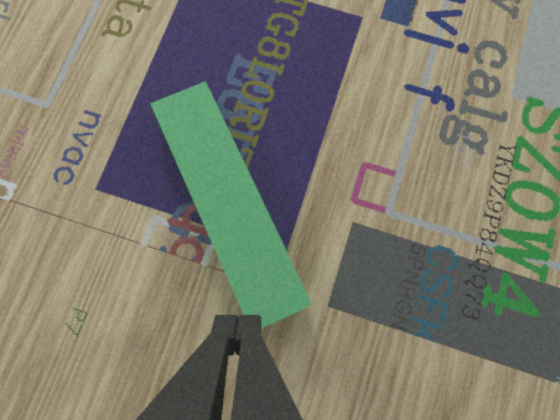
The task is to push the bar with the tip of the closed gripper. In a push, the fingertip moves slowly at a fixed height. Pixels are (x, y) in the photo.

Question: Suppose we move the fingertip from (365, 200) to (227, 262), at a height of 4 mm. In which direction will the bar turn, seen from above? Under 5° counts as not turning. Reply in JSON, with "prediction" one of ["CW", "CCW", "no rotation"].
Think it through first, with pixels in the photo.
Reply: In the photo, it goes mostly left.
The center of mass is at (228, 204).
The push's line passes below the center of mass.
Pushing left, below the center of mass, turns it clockwise.
Answer: {"prediction": "CW"}
